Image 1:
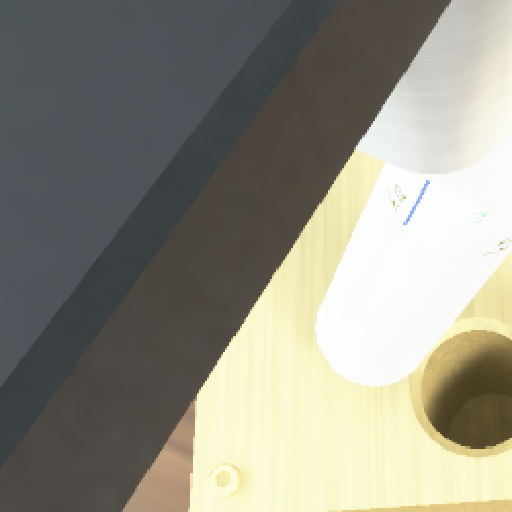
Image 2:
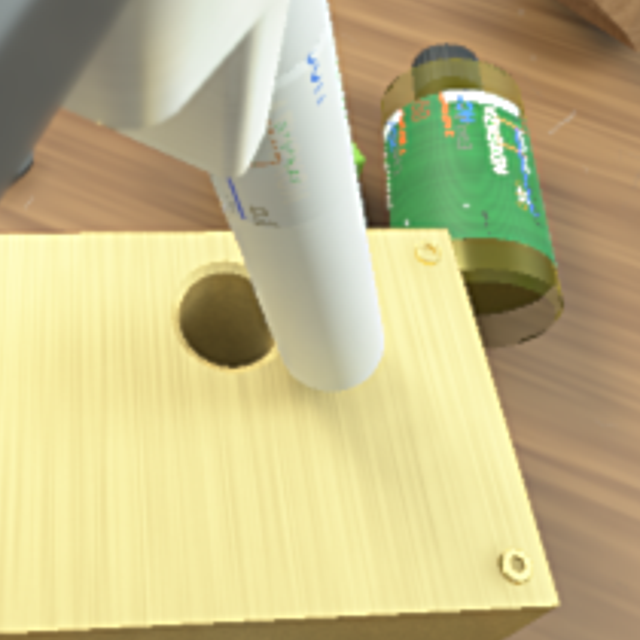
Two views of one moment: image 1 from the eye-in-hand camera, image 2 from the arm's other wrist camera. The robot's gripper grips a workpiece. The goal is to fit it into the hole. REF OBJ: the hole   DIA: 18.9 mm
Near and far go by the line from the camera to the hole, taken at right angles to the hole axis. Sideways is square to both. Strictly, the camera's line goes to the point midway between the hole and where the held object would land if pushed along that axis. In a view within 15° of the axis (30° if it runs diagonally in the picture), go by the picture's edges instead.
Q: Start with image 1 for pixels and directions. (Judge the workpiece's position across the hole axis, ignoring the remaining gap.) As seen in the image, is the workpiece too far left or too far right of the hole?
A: Too far left
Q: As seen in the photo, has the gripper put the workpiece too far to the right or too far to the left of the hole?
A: It has put it too far to the left.
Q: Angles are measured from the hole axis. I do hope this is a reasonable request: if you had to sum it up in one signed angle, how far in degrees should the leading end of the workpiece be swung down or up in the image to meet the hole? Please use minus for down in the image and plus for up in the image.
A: +2°
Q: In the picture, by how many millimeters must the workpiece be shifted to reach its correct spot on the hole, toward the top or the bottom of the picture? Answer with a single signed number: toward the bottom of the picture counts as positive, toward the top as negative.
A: +8 mm
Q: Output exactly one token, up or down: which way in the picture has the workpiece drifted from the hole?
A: up
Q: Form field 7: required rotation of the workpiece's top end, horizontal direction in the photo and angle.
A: Left, 18°
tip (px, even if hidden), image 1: (372, 329)
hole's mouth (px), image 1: (477, 385)
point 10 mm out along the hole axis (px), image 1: (474, 371)
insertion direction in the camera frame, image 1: [0.07, 0.47, 0.88]
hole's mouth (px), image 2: (230, 314)
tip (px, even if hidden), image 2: (330, 340)
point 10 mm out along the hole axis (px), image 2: (237, 288)
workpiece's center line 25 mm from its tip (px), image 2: (313, 278)
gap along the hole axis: 7 mm
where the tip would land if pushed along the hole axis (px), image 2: (323, 357)
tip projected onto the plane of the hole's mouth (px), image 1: (378, 340)
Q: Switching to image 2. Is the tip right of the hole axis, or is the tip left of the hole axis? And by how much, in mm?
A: 18 mm right
